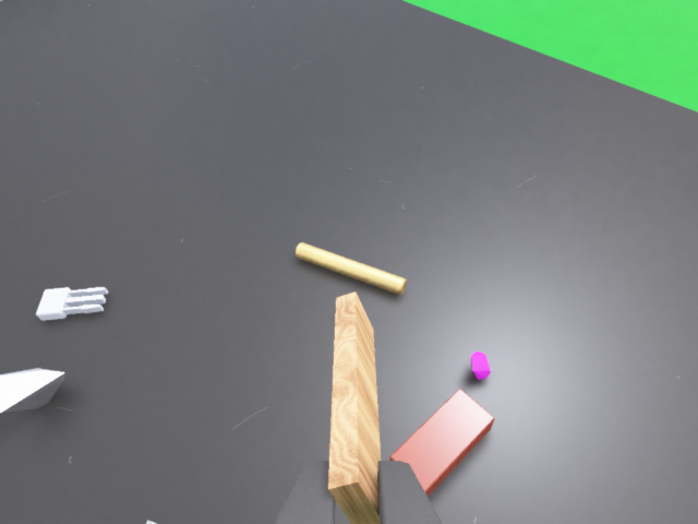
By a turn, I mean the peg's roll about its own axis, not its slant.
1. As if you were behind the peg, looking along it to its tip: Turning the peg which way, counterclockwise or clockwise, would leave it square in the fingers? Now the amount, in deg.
clockwise, 21°
